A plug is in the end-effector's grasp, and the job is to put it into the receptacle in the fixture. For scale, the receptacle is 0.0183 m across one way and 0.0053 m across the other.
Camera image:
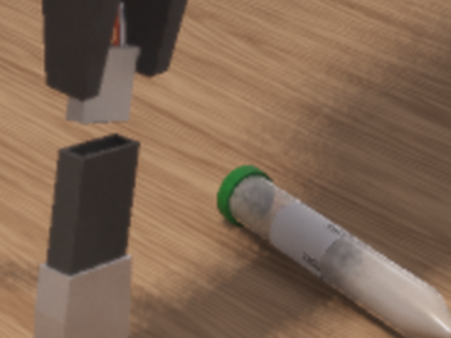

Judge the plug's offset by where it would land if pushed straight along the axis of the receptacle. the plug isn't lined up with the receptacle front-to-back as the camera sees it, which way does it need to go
forward, toward the camera

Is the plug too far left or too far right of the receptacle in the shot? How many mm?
Left, 1 mm

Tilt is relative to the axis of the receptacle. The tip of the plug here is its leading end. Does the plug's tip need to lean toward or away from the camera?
It needs to lean away from the camera.
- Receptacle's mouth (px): (99, 145)
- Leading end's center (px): (97, 121)
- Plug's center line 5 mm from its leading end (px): (99, 100)
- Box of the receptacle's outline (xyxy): [65, 135, 133, 156]
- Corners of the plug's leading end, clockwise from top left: (65, 120), (112, 117), (128, 121), (81, 124)
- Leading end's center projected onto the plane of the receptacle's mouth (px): (96, 127)
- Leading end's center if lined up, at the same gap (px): (100, 139)
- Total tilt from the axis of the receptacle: 10.3 deg
